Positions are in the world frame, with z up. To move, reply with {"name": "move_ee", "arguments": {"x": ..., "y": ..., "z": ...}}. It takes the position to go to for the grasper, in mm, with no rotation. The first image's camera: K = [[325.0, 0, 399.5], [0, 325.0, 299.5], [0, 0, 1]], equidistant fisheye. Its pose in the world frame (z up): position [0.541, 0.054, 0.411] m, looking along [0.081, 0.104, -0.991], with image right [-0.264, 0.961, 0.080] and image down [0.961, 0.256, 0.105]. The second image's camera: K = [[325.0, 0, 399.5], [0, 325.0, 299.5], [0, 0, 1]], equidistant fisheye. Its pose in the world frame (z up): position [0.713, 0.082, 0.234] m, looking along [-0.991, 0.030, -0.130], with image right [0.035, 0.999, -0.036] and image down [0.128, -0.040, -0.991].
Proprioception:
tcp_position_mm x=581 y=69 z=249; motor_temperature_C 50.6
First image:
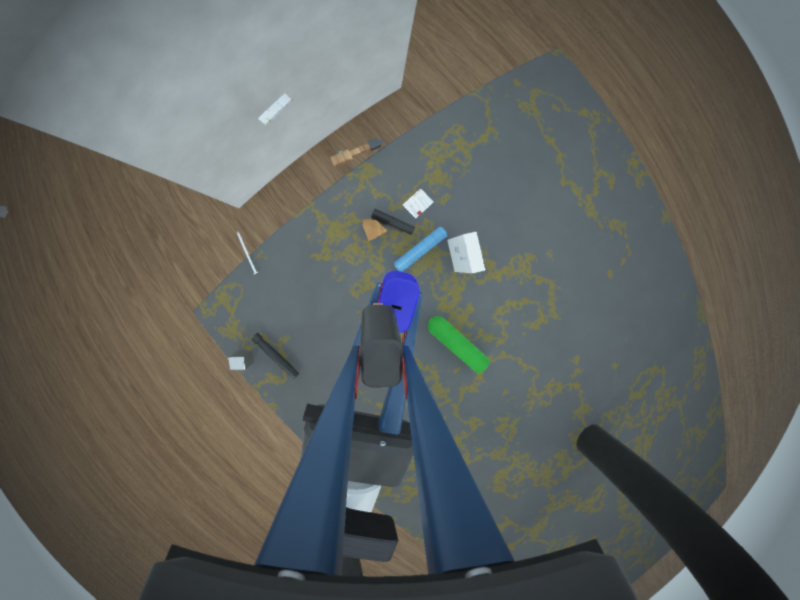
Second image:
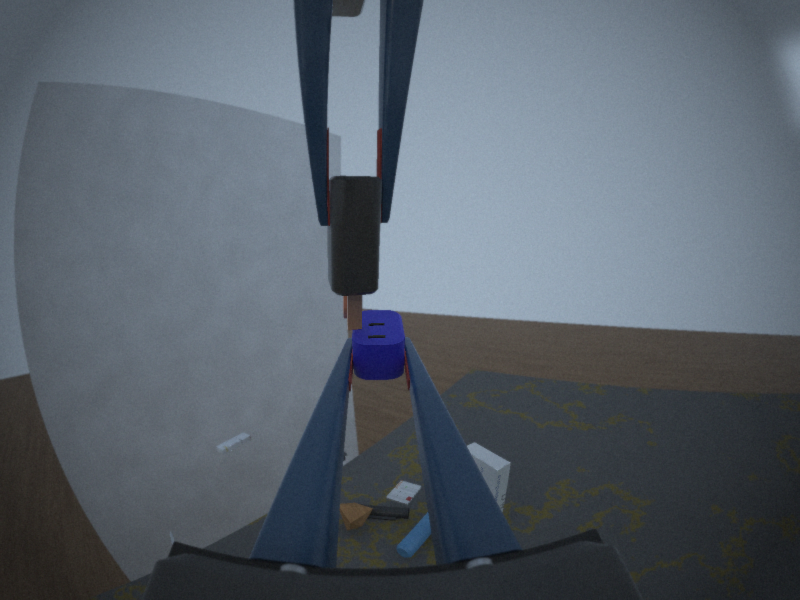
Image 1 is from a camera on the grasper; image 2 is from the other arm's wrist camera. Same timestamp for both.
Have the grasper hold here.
{"name": "move_ee", "arguments": {"x": 581, "y": 69, "z": 249}}

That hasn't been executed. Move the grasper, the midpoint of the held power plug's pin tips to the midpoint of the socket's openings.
{"name": "move_ee", "arguments": {"x": 581, "y": 80, "z": 245}}
